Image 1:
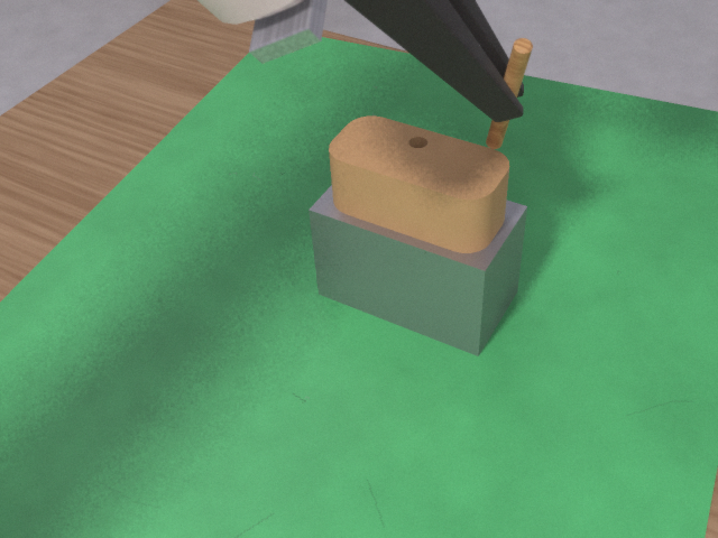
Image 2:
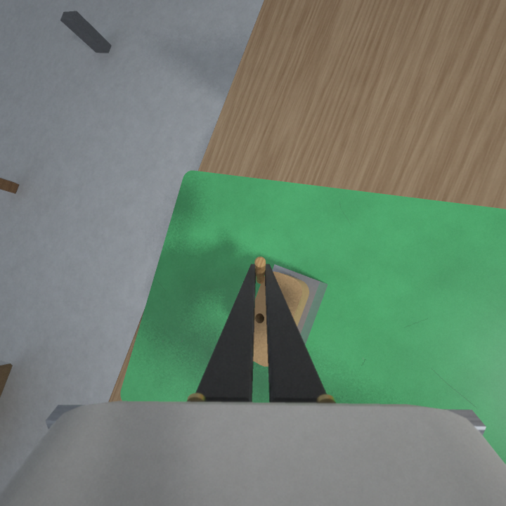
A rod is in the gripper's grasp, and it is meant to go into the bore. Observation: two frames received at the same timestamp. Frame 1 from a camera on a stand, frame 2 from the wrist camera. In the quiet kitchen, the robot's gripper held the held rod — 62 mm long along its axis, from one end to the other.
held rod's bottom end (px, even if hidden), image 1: [493, 143]
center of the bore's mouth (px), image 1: [418, 142]
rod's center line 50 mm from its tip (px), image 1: [517, 65]
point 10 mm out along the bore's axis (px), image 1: [418, 122]
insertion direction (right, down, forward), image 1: [0.05, 0.71, 0.70]
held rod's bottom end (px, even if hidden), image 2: [260, 279]
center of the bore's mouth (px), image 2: [259, 318]
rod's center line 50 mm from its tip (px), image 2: [260, 266]
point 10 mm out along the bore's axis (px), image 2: [254, 319]
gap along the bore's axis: 2 mm
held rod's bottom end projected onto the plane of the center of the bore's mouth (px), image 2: [261, 280]
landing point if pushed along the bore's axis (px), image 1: [493, 147]
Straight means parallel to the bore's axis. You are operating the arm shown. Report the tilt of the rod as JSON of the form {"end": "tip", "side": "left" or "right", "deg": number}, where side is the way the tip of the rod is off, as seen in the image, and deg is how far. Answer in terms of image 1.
{"end": "tip", "side": "left", "deg": 5.8}
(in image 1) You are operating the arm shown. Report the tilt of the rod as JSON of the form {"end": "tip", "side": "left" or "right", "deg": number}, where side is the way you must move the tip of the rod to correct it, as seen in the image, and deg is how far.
{"end": "tip", "side": "right", "deg": 5.8}
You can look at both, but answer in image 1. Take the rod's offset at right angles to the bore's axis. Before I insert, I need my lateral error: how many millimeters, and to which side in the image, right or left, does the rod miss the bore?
30 mm, right
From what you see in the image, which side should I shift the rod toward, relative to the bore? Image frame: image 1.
The left
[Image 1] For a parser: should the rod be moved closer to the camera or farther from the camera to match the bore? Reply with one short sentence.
It should be moved farther from the camera.
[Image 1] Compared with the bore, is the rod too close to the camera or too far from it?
Too close
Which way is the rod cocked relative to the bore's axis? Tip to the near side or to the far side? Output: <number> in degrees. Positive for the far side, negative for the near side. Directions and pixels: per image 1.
21.2
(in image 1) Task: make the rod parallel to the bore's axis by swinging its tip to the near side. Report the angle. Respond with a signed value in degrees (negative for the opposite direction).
21.2
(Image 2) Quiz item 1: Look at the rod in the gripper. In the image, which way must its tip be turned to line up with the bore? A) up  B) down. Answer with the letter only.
A
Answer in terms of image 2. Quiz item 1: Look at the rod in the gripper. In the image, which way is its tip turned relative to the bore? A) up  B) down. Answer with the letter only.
B
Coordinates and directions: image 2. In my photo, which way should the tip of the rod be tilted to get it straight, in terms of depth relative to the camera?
Toward the camera
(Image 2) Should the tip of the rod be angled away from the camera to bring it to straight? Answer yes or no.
no
